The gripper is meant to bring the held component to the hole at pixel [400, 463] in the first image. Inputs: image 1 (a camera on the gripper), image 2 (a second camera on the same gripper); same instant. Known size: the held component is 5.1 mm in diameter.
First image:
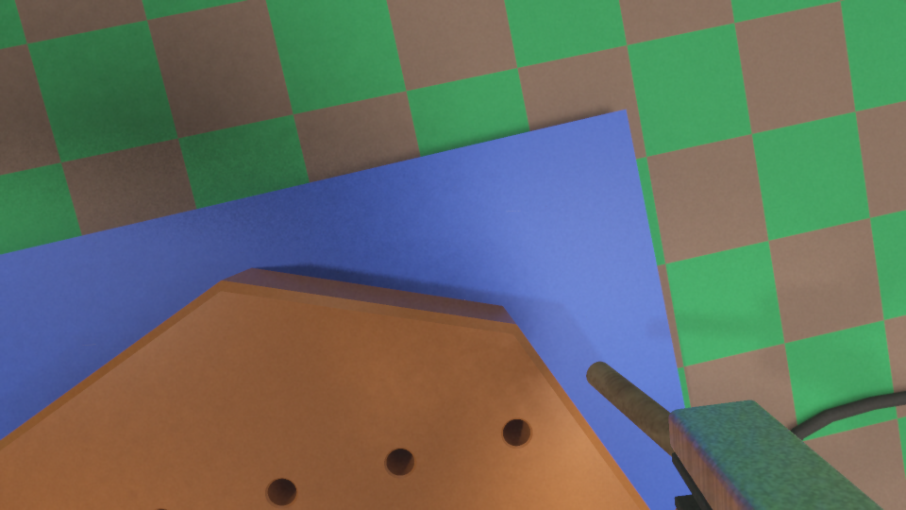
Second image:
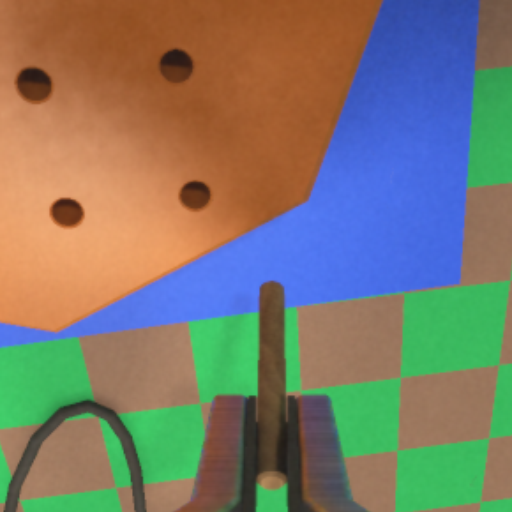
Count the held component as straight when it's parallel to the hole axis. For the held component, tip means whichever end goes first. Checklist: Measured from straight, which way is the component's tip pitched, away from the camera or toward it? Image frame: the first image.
The tip is pitched 8.6° toward the camera.

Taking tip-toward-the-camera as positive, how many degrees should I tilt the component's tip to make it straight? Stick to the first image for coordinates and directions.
-8.6 degrees

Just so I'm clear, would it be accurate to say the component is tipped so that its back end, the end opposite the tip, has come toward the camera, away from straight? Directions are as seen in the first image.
No

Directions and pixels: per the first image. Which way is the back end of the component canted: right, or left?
It's canted right.

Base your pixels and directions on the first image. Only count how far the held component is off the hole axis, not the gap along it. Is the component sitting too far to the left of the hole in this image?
No

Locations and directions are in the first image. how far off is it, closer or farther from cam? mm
closer, 9 mm

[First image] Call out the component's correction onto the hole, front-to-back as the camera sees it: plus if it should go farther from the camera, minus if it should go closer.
+9 mm

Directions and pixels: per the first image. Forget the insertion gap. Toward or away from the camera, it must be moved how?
Away from the camera
